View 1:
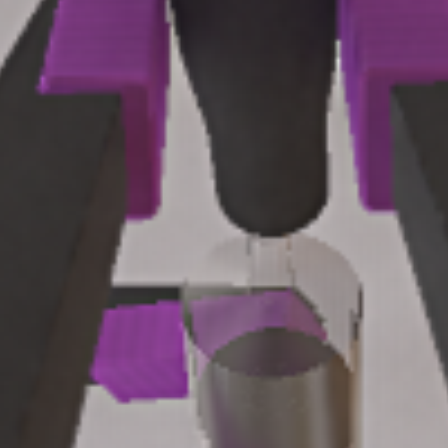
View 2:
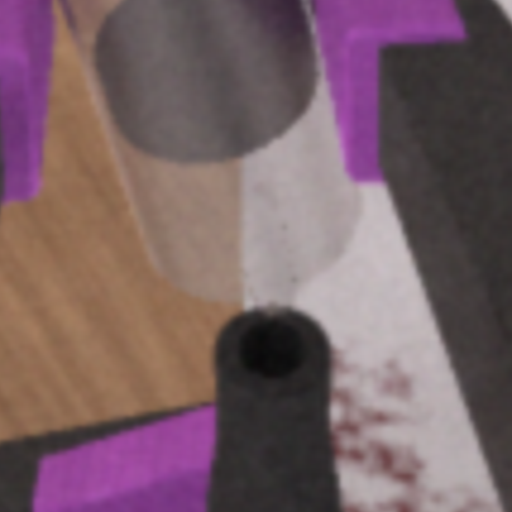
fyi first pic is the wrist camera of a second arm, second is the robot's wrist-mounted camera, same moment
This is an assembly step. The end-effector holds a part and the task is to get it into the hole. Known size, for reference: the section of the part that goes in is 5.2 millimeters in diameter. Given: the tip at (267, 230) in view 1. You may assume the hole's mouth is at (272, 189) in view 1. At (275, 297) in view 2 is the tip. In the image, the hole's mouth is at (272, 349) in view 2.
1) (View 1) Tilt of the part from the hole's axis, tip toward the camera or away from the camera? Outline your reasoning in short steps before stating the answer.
Tip at (267, 230)
30 mm back along its center line: (276, 389)
If it were straight, that would be at (280, 351)
The difference has a component of 39.1 px toward the camera
At about 7.62 px/mm, that's 39.1 / 7.62 = 5.1 mm
Its back end leans asin(5.1 / 30) = 10° that way, so its tip points away from the camera
Answer: Away
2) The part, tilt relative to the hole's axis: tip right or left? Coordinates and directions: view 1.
Right
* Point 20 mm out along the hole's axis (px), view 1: (281, 278)
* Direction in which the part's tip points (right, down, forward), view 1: [-0.06, -0.72, -0.69]
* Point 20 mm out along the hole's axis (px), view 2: (271, 219)
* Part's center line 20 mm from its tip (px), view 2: (236, 161)
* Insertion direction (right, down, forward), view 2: [0.04, 0.73, 0.68]
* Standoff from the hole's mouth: 9.6 mm
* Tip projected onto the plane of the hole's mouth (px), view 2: (276, 357)
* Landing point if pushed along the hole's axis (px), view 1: (263, 185)
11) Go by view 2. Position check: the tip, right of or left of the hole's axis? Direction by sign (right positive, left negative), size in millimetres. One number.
0.4
